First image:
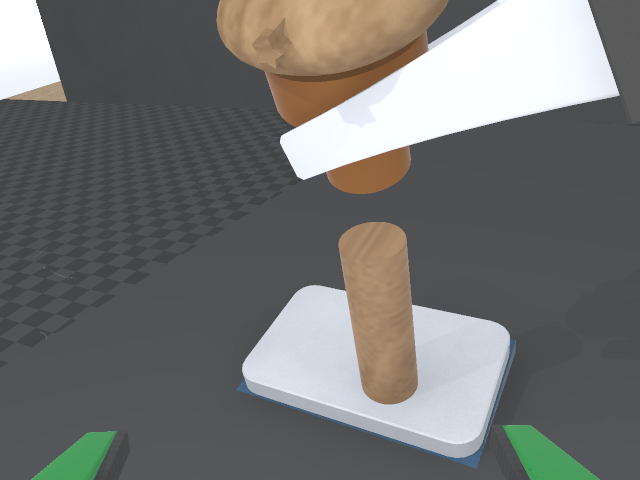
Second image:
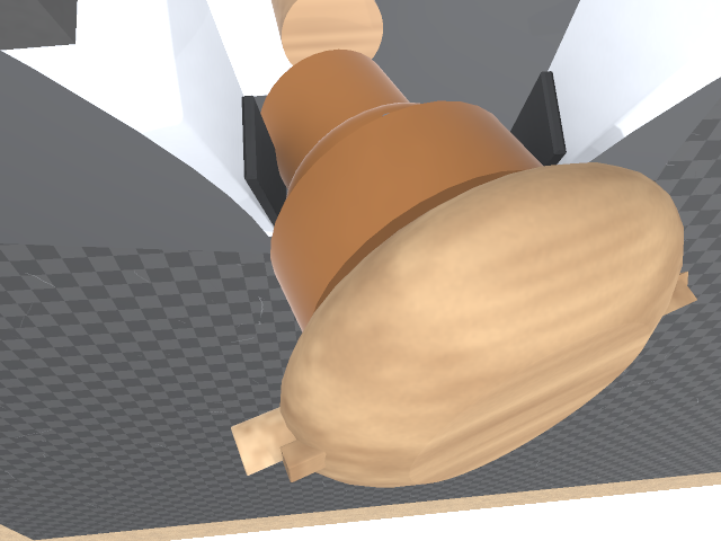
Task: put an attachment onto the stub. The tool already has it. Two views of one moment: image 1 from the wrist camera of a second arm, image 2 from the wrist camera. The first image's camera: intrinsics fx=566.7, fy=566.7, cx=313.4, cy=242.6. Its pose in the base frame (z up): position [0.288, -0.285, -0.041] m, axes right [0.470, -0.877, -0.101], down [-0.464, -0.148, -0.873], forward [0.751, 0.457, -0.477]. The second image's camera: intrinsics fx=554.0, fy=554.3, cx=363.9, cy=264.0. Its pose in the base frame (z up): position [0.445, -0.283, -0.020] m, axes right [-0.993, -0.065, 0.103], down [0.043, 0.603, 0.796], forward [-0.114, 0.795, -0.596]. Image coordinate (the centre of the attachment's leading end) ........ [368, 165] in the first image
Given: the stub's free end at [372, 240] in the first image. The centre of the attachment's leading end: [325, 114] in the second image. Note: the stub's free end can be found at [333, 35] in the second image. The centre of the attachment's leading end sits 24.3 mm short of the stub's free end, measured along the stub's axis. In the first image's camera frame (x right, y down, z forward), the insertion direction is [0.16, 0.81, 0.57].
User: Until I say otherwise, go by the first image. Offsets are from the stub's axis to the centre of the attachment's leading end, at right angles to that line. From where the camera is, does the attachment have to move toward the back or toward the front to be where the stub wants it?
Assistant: front
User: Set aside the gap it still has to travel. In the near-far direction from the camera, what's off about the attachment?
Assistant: It's too far from the camera.
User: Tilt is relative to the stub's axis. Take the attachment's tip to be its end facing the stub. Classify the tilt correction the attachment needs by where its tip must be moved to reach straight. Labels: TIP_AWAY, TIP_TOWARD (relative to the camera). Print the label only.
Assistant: TIP_TOWARD
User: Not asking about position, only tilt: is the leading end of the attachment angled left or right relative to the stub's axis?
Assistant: Right
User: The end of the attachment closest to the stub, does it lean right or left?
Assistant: It leans right.
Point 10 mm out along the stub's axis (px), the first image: [368, 215]
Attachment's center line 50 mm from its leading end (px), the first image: [335, 11]
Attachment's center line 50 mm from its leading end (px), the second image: [466, 318]
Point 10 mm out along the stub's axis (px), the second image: [342, 62]
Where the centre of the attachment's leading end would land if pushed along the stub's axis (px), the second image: [304, 42]
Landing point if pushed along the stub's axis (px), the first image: [375, 229]
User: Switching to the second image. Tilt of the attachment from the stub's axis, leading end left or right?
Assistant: Left
